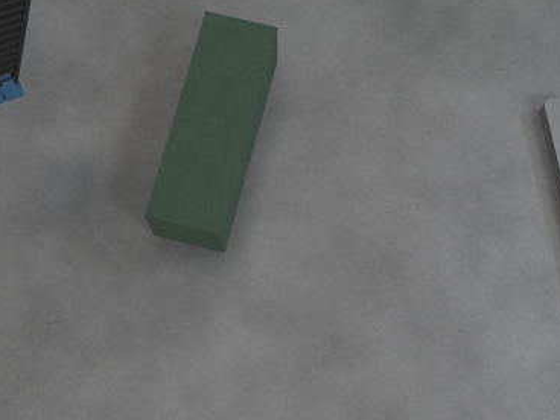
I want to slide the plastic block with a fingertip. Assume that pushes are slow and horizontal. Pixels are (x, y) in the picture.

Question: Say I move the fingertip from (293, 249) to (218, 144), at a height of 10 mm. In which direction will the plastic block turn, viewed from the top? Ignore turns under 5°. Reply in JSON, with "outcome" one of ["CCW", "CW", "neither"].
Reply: {"outcome": "CW"}
